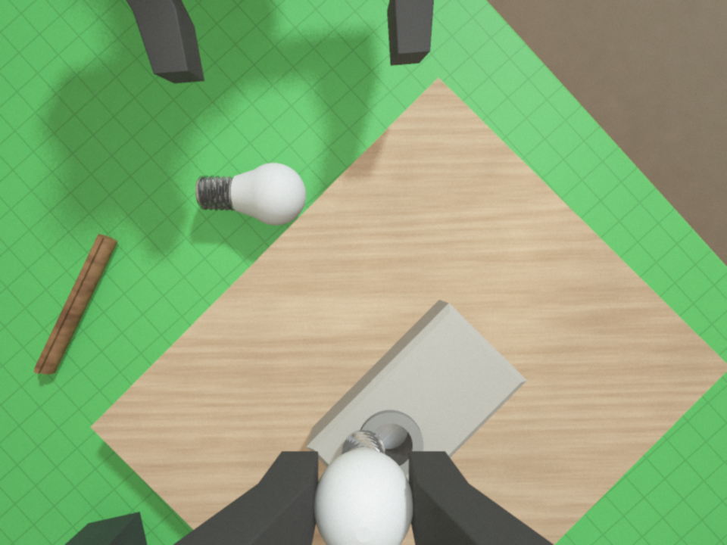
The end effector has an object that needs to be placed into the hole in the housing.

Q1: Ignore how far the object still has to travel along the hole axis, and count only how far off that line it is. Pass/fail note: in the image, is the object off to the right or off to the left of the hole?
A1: Off to the left
